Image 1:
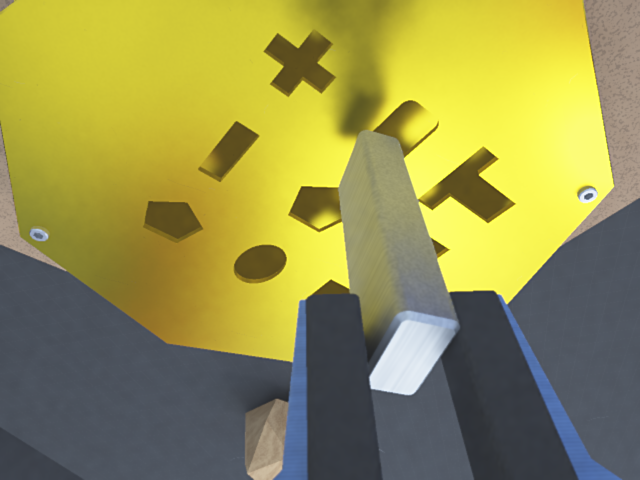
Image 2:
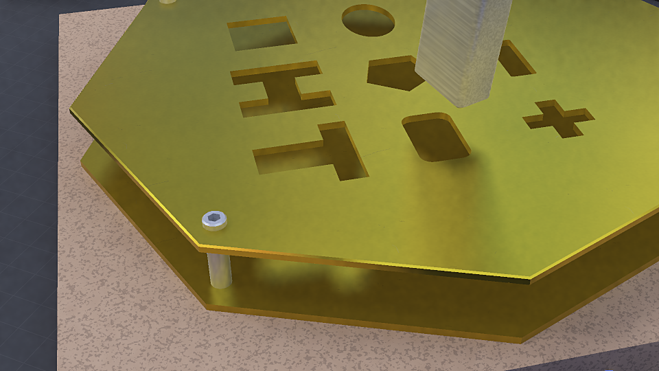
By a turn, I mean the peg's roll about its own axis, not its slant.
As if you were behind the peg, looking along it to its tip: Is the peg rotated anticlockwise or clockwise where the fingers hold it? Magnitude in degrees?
18° clockwise
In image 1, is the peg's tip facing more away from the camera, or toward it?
Away
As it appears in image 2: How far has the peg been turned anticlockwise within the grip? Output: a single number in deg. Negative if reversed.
-18
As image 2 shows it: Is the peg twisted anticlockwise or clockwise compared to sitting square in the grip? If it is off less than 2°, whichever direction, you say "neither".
Clockwise
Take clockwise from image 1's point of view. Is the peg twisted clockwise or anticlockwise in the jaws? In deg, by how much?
18° clockwise
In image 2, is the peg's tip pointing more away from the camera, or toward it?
Away
